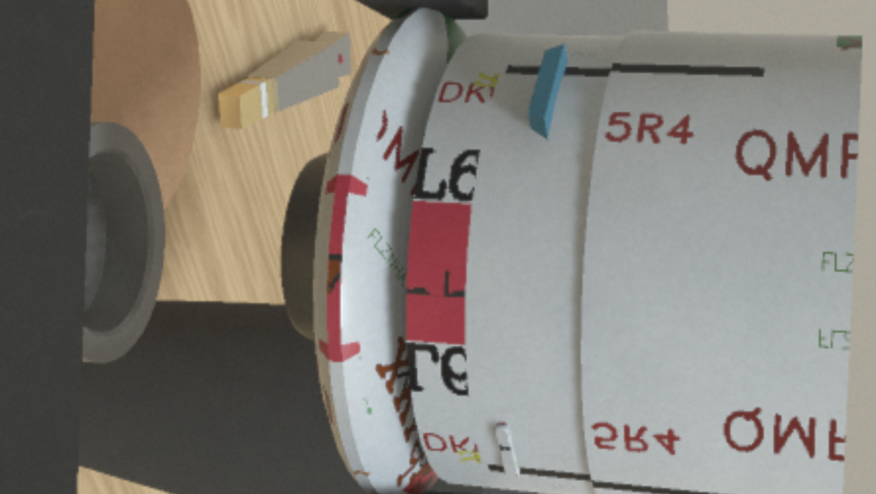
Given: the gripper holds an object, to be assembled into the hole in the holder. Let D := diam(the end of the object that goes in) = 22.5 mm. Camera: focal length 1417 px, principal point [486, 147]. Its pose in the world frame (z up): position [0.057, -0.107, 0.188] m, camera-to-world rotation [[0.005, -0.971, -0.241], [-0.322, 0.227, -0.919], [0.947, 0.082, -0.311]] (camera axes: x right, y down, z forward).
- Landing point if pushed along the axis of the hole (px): [99, 242]
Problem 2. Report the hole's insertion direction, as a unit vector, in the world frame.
[-0.07, 0.09, -0.99]
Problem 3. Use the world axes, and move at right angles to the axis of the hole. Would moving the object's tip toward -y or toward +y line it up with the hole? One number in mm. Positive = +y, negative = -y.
-2.7
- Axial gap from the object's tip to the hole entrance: 28.6 mm
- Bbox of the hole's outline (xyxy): [63, 152, 152, 332]
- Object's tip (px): [315, 245]
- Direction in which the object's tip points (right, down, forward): [-0.97, -0.04, 0.25]
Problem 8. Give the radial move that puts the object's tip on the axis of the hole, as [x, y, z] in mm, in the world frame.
[-0.7, -2.7, -0.2]
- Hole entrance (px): [110, 241]
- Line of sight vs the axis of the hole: 61°
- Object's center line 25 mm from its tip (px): [518, 258]
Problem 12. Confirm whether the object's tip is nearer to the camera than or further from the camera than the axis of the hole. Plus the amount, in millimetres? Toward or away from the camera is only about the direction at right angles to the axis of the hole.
2.8 mm nearer
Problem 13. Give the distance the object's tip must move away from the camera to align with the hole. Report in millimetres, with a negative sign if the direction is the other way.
2.8
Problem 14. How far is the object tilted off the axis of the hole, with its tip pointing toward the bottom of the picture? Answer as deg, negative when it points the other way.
-3
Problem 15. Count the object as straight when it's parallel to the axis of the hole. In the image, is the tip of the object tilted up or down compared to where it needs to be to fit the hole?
up
